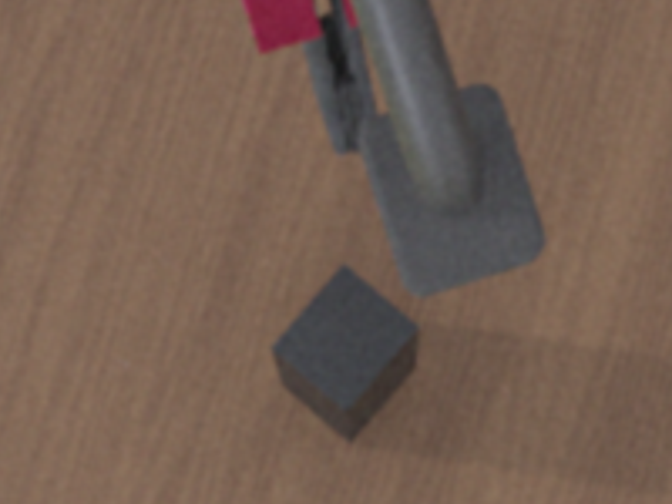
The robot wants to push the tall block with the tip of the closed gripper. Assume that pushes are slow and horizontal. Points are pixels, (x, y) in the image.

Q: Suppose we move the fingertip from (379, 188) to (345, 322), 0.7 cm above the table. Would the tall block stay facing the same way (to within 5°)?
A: No
